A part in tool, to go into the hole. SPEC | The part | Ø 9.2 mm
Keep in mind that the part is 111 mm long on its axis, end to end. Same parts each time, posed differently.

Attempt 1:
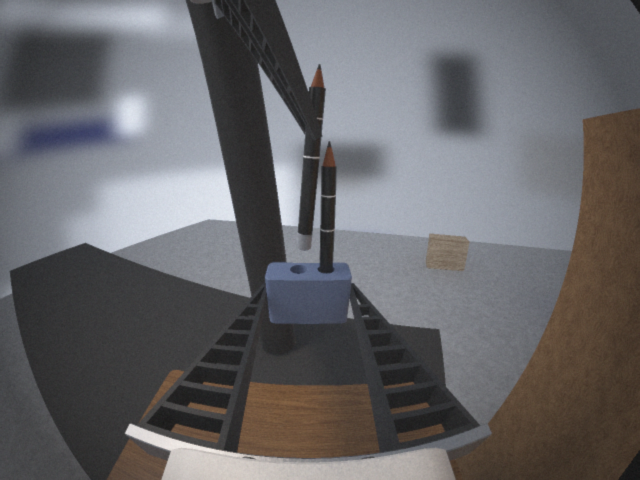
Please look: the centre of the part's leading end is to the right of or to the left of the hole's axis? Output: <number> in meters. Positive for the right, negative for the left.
0.0036
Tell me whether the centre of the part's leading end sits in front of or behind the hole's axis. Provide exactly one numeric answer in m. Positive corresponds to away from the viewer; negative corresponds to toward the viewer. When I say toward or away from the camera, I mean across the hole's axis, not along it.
-0.0036
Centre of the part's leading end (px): (303, 248)
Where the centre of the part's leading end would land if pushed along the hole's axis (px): (304, 271)

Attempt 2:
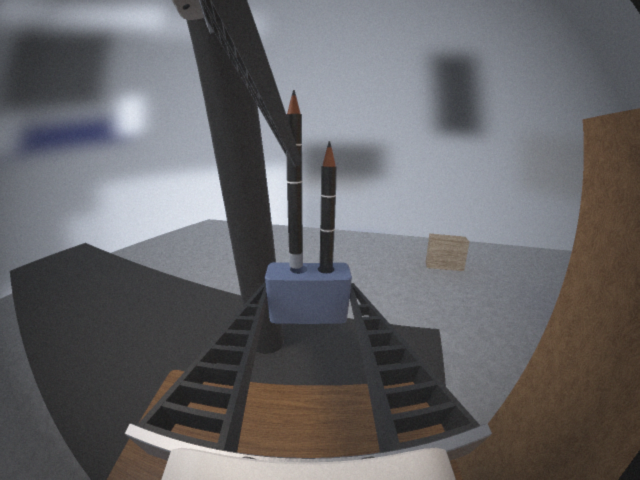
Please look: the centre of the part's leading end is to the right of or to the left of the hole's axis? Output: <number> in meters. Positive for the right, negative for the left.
-0.0015
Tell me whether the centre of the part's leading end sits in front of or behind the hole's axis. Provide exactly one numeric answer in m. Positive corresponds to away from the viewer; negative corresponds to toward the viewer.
-0.0003
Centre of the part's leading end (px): (296, 266)
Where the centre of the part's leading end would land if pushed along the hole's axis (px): (296, 269)

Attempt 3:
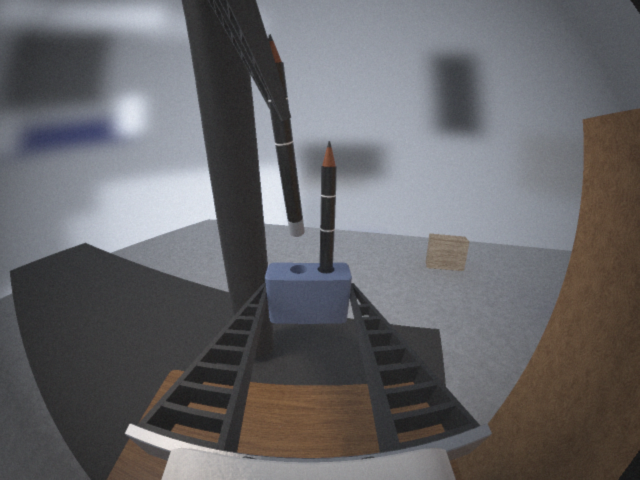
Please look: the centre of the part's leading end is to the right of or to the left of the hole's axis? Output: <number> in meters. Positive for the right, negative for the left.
-0.0003
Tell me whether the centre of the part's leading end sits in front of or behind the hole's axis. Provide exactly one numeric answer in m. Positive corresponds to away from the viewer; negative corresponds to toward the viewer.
-0.0053
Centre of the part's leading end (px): (297, 233)
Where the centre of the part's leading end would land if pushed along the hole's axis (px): (298, 273)

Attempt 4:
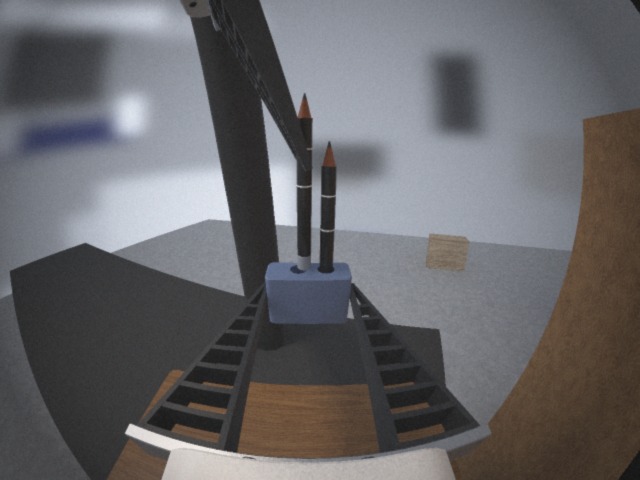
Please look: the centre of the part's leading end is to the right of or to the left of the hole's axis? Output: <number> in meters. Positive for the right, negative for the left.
0.0038
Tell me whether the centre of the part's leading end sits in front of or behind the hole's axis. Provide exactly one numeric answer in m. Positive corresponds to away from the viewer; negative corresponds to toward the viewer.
0.0010
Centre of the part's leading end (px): (304, 267)
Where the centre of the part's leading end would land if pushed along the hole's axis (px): (304, 268)

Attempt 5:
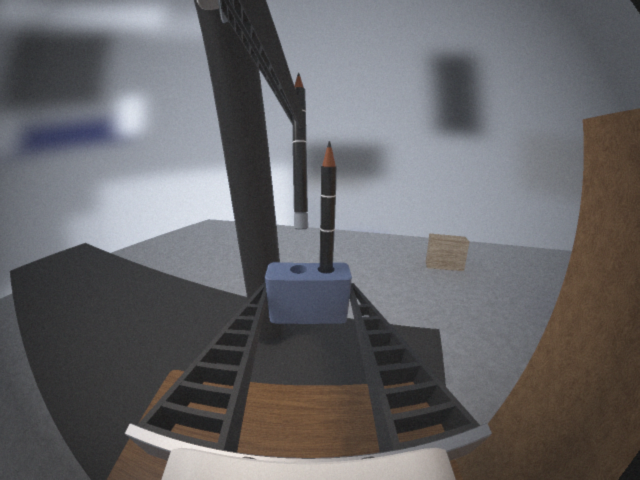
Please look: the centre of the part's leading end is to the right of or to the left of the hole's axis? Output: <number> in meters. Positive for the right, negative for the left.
0.0022
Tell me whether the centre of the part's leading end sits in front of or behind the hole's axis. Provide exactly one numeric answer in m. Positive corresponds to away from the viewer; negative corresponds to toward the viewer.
0.0052
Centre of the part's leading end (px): (301, 229)
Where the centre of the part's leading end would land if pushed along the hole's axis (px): (301, 265)

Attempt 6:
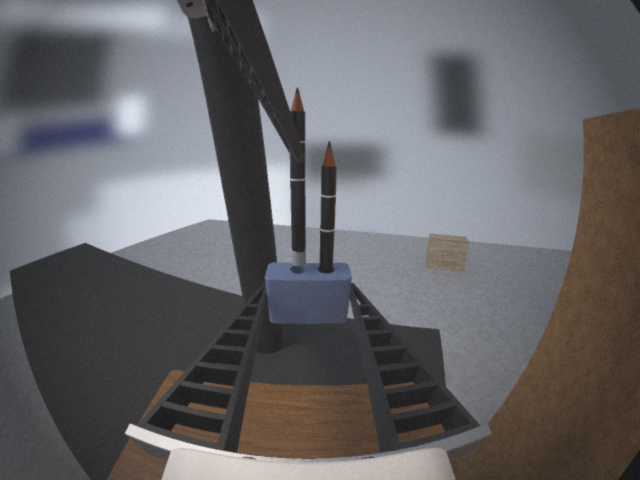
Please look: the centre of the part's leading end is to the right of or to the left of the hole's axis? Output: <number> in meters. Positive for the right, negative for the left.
0.0004
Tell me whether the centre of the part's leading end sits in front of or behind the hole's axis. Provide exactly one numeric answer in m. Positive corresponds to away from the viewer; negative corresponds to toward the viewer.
0.0001
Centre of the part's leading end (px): (299, 263)
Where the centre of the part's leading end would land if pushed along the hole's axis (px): (299, 269)

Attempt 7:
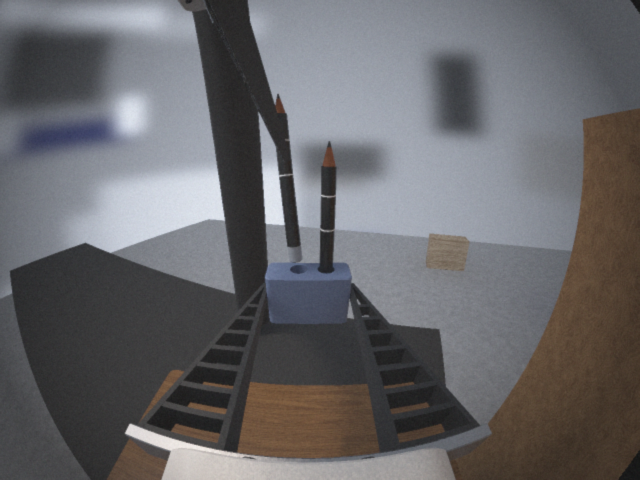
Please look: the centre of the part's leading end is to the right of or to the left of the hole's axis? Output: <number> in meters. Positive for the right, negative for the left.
-0.0017
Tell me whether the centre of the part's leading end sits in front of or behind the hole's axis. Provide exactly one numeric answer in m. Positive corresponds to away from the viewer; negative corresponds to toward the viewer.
0.0016
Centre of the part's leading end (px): (295, 260)
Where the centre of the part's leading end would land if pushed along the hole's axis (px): (296, 268)

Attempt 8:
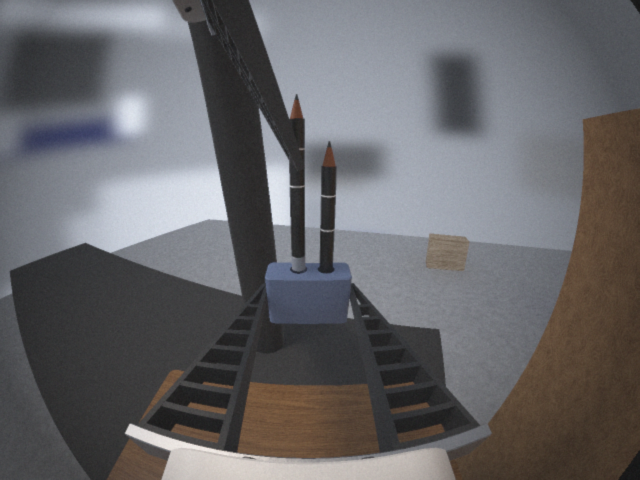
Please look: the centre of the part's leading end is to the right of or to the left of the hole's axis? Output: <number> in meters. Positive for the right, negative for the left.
0.0000
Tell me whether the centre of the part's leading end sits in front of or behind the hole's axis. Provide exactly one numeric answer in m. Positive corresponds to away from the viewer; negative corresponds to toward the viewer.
0.0000
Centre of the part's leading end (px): (298, 269)
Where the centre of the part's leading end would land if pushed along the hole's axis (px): (298, 269)
